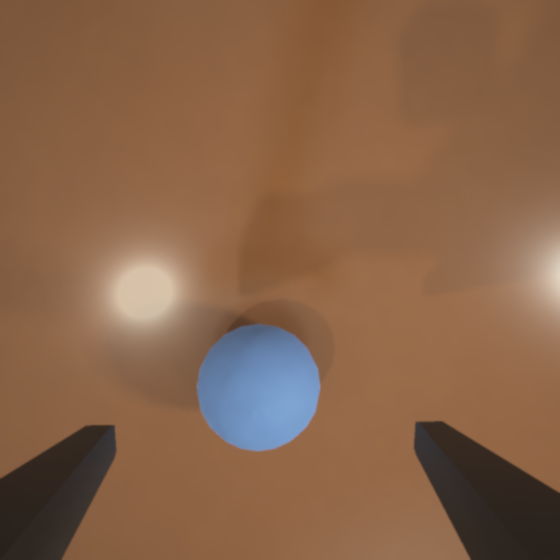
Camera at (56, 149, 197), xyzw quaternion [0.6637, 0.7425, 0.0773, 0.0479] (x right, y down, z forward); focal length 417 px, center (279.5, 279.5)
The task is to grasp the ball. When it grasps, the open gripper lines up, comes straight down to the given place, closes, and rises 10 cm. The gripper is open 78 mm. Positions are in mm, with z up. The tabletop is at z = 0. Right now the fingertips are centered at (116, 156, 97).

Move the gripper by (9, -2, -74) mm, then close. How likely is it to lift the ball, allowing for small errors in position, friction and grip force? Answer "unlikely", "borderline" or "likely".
likely

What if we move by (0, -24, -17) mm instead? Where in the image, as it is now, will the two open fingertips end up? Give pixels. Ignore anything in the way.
(54, 400) and (318, 398)

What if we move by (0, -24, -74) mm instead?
(120, 338) and (301, 337)
